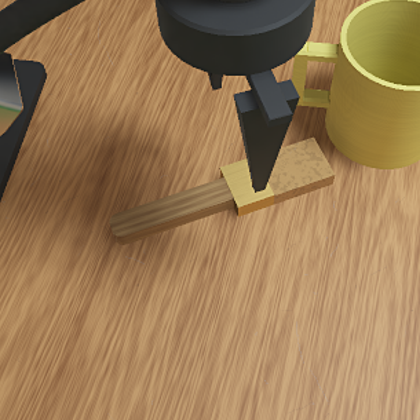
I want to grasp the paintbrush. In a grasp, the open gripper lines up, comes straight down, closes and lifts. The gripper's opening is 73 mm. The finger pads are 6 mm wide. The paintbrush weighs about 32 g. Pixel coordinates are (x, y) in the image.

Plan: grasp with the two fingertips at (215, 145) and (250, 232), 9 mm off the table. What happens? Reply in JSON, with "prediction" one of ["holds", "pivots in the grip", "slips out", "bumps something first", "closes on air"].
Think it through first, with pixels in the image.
Way in: clear.
The fingers overlap it by 4 mm from their tips.
Width at the pads: 33 mm
Once gripped, the pads press on it head-on.
Weight: about 32 g
Center of mass: (233, 190), 2 mm horizontally from the middle of where it's gripped
The pads can hold that.
Answer: {"prediction": "holds"}
